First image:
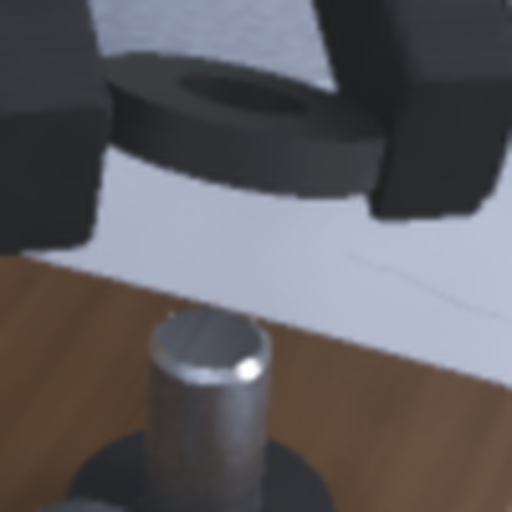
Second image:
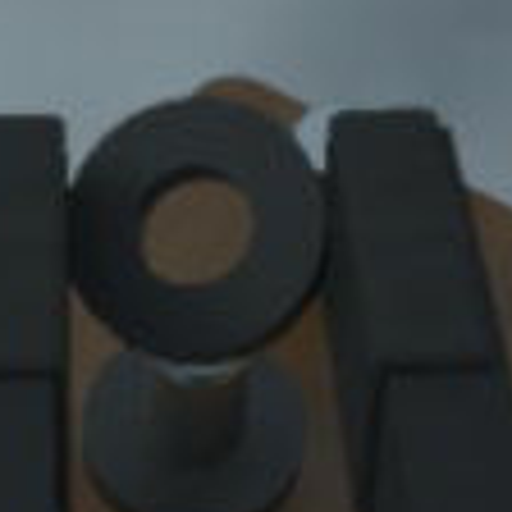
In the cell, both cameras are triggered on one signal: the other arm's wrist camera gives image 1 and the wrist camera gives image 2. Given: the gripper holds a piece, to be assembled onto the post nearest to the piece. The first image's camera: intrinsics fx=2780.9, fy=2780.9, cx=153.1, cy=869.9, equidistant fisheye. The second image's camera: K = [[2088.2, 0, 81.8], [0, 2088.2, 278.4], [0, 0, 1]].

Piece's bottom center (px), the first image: [229, 152]
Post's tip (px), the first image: [211, 338]
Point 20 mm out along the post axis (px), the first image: [223, 133]
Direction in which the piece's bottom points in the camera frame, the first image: [-0.21, 0.86, 0.47]
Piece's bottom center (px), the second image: [201, 238]
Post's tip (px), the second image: [201, 335]
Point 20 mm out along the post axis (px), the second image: [210, 222]
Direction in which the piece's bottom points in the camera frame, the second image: [0.24, 0.24, 0.94]
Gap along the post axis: 0.018 m
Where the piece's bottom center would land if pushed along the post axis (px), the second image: [194, 338]
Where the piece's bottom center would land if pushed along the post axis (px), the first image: [218, 335]

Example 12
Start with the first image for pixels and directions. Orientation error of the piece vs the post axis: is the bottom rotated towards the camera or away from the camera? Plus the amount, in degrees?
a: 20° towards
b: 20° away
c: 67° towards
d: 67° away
a

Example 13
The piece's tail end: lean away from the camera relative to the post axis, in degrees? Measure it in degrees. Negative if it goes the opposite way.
20

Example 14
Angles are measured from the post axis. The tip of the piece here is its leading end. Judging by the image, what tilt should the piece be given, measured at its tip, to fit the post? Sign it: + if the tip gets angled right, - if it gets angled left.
9°

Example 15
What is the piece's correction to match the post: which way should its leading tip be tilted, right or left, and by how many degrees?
Right, 9 degrees

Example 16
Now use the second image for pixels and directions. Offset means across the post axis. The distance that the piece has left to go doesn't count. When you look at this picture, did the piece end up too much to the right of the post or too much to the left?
left
